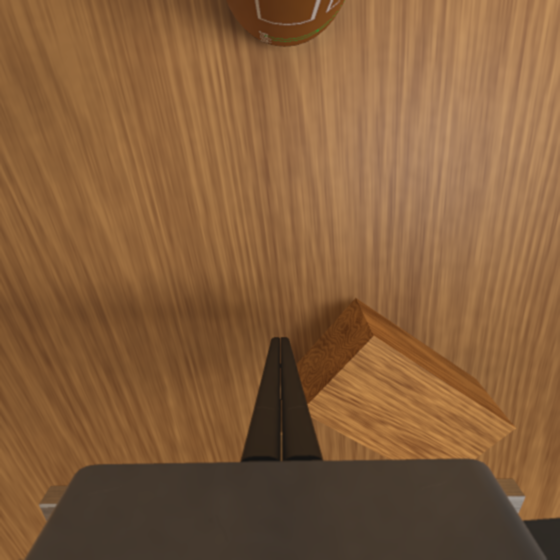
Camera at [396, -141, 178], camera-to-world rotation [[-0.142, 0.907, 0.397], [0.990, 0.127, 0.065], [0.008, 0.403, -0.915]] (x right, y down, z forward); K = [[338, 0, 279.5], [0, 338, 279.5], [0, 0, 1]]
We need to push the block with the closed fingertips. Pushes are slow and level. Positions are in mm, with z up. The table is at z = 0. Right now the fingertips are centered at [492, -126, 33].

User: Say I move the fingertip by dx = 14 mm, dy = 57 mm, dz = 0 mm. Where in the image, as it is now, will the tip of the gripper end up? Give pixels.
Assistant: [382, 374]

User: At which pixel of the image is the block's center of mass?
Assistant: [398, 393]

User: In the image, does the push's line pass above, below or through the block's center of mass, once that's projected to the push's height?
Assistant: Above it

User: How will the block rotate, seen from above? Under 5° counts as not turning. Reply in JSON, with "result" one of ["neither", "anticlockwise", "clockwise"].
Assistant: {"result": "clockwise"}

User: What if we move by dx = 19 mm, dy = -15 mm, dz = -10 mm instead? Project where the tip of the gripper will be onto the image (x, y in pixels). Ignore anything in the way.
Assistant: [248, 354]

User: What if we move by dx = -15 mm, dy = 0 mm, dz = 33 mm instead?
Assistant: [286, 355]

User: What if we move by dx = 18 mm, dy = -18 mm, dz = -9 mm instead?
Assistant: [242, 354]

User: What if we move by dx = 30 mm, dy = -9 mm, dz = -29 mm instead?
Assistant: [258, 351]
